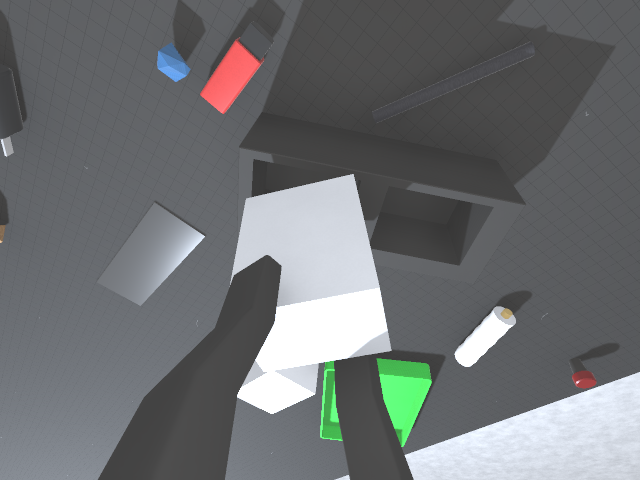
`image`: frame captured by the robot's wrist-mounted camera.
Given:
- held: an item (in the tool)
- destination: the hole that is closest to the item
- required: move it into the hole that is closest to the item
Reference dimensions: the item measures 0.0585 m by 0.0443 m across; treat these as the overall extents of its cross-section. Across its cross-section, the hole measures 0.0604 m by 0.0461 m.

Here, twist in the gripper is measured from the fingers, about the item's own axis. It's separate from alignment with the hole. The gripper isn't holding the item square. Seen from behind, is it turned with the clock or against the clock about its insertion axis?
It's turned with the clock.
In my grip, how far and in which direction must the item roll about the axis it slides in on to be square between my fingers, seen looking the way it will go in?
24.6° counterclockwise
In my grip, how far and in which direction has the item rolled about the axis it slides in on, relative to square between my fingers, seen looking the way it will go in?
24.6° clockwise
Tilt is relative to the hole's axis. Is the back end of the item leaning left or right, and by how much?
Right, 8.8°
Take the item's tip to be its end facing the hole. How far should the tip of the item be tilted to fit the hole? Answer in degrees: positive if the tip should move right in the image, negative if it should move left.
+8.8°
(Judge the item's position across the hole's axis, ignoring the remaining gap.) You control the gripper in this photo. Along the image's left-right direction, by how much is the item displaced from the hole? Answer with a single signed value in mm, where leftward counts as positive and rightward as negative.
-6 mm
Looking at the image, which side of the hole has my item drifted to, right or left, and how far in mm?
Right, 6 mm
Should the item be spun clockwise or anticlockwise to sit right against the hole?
clockwise
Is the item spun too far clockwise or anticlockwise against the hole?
anticlockwise
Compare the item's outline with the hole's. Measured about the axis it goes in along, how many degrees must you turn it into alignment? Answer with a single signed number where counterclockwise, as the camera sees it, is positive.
-22.9 degrees
